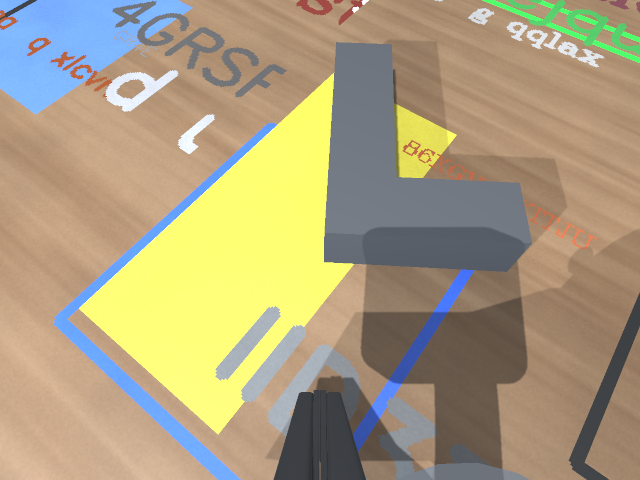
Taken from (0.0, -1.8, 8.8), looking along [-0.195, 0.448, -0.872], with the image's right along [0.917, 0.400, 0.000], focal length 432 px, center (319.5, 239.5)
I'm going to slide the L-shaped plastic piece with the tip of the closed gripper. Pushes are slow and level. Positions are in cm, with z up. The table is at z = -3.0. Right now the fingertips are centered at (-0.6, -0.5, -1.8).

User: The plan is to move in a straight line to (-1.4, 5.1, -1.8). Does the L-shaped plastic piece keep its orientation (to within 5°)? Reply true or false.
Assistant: true

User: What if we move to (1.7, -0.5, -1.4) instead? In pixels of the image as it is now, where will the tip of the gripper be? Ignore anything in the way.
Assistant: (417, 455)
